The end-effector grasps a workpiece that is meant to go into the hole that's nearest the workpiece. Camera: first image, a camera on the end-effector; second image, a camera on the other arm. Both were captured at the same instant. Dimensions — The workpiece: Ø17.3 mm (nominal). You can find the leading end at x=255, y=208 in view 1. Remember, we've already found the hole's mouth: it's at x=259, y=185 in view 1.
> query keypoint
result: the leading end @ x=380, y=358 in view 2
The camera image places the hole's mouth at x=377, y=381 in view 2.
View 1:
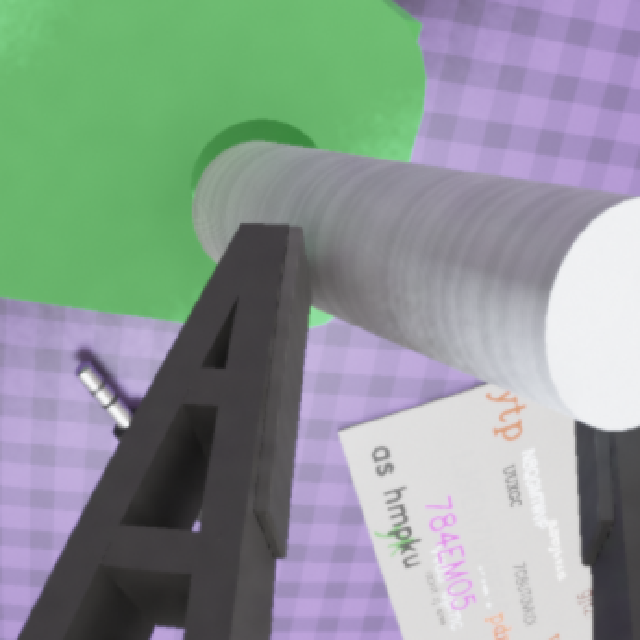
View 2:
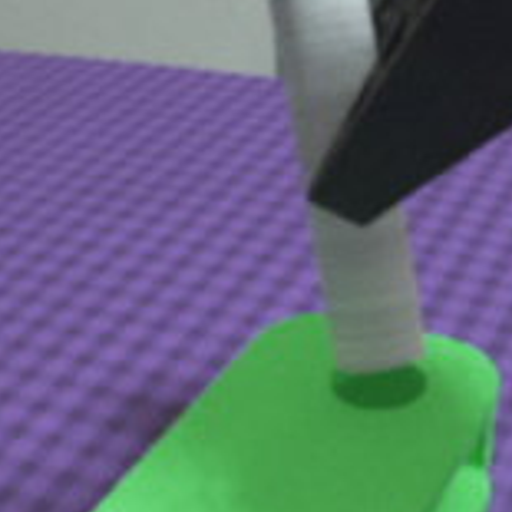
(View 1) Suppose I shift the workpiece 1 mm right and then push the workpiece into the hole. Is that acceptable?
No. Tilt the workpiece's back end 20° left and 8° away from the camera, pivoting on its leading end. Then make that move, and push it straight in.
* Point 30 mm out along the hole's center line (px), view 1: x=292, y=282
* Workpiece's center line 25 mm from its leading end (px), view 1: x=347, y=235
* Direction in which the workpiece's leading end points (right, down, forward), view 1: [-0.58, -0.10, 0.81]
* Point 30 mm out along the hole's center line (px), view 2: x=379, y=243
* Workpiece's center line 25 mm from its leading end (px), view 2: x=358, y=227
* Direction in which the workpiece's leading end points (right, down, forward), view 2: [0.18, 0.92, 0.33]
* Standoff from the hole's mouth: 6 mm
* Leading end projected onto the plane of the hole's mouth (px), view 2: x=380, y=385
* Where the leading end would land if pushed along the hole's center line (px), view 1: x=250, y=191
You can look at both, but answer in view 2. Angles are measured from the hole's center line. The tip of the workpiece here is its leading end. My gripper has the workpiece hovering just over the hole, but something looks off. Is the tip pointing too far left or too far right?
Too far right.
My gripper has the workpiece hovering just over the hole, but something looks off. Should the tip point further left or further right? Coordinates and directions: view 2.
Further left.
